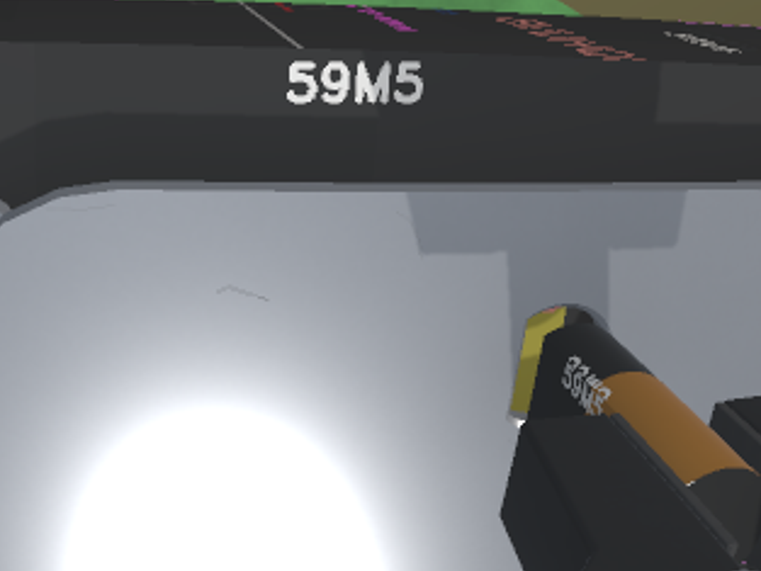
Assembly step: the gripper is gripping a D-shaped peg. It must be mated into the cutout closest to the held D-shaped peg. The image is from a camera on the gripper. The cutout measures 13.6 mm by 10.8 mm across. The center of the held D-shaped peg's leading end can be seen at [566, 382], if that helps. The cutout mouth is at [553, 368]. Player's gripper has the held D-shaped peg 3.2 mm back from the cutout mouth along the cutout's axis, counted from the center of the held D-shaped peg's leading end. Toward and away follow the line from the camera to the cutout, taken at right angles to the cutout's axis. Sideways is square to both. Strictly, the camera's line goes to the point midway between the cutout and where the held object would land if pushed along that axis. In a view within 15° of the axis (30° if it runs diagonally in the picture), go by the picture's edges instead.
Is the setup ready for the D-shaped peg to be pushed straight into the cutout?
Yes. It's lined up and straight, so push it straight in.

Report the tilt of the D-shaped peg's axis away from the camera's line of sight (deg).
39.4

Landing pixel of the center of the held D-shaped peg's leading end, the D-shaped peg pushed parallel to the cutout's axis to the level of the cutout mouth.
[553, 368]
